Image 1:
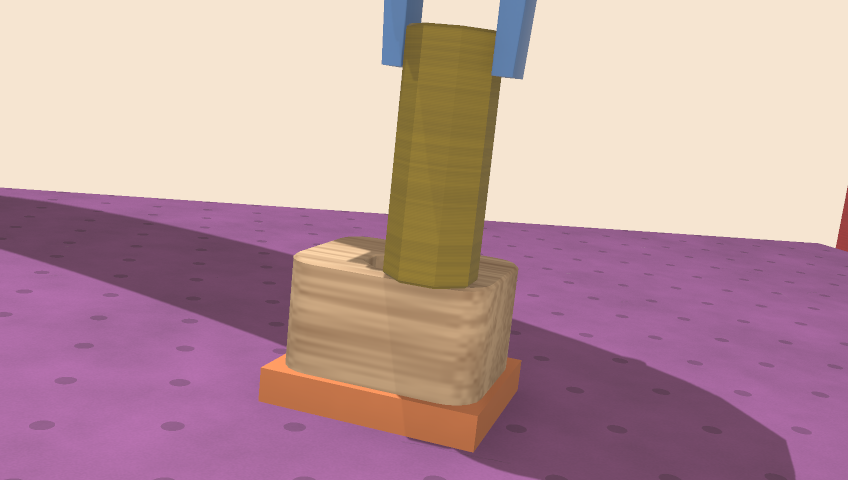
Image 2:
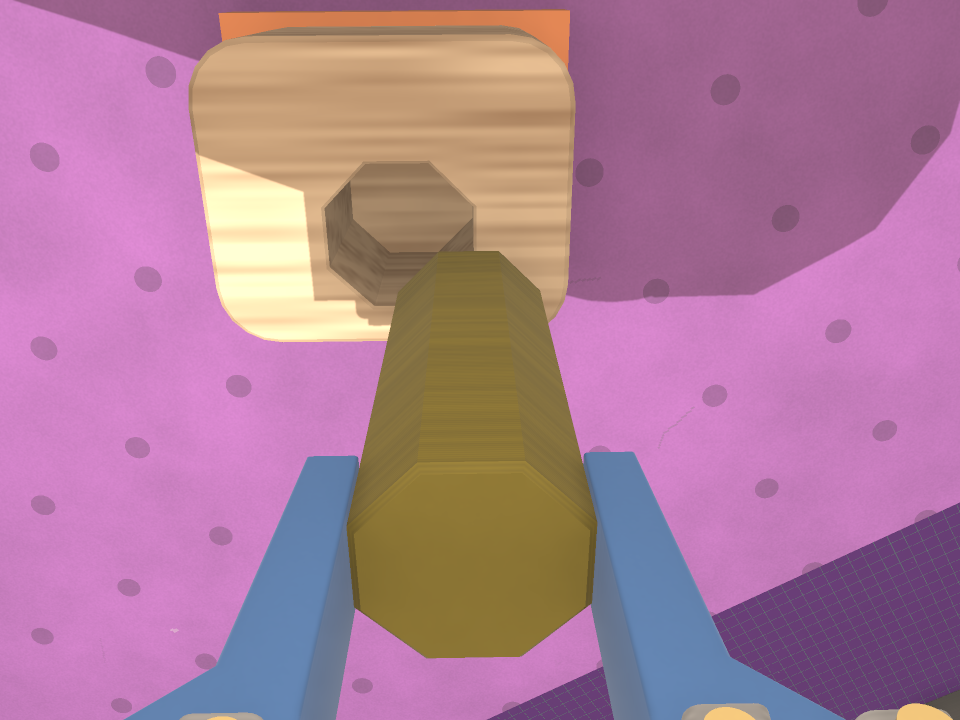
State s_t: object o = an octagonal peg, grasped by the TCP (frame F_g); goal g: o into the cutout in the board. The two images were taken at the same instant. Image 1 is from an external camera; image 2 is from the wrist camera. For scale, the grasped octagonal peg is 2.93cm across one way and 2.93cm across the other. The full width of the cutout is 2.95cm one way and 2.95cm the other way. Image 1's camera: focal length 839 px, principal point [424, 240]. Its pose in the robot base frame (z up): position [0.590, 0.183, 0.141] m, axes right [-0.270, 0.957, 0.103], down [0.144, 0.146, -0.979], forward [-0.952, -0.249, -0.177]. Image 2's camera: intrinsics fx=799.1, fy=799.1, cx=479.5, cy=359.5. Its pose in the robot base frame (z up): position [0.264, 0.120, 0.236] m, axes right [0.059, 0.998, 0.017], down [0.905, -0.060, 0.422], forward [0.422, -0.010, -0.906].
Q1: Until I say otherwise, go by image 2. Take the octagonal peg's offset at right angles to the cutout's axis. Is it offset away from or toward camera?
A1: Away
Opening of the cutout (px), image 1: [408, 263]
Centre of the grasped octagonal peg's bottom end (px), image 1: [430, 278]
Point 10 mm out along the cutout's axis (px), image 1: [411, 236]
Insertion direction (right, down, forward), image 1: [-0.10, 0.98, 0.18]
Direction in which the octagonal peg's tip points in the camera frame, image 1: [-0.10, 0.98, 0.18]
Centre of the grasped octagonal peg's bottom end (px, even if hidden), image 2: [469, 316]
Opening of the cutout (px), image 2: [400, 238]
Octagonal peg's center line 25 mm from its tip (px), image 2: [470, 368]
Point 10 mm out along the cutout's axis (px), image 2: [396, 253]
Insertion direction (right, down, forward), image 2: [-0.02, -0.42, 0.91]
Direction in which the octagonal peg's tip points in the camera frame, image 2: [-0.02, -0.42, 0.91]
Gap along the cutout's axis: 0.2 mm
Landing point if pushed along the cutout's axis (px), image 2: [469, 316]
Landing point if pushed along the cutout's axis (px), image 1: [430, 278]
